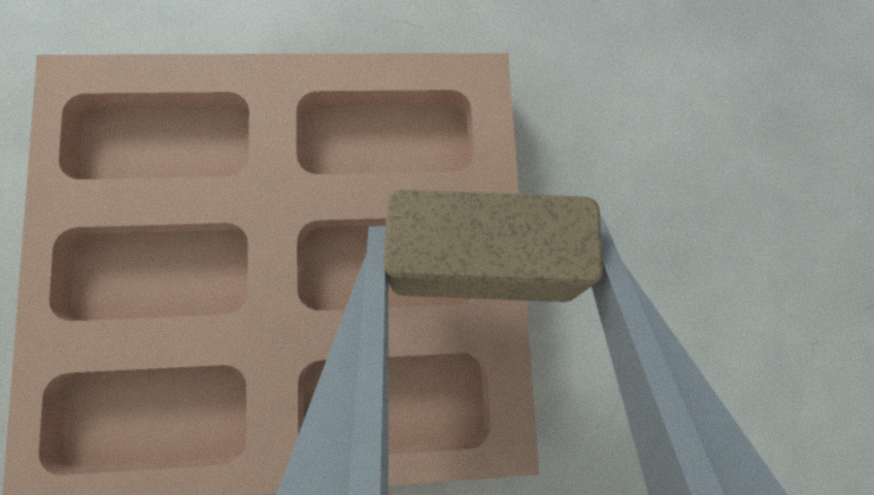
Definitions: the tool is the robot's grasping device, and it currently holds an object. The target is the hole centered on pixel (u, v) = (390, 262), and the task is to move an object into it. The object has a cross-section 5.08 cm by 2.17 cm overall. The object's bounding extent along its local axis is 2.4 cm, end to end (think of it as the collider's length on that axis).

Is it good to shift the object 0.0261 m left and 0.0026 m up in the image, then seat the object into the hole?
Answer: No. Swing the object's top 3 degrees right and 6 degrees down in the image, pivoting on its lower end. Roll it 5 degrees counterclockwise, as seen from its top. Then make that move, and push it straight in.

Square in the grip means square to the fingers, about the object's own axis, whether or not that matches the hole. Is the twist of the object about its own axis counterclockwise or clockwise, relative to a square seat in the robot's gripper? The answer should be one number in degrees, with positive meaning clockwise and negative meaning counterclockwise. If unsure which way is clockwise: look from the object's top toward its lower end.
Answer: 5

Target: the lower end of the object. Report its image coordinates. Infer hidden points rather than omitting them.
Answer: [484, 260]

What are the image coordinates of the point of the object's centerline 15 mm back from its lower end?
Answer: [489, 245]

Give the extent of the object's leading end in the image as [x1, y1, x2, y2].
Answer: [393, 223, 573, 299]

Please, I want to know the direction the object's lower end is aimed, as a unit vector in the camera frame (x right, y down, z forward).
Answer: [-0.02, 0.28, 0.96]

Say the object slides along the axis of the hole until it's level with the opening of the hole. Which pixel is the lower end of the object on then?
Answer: [472, 271]
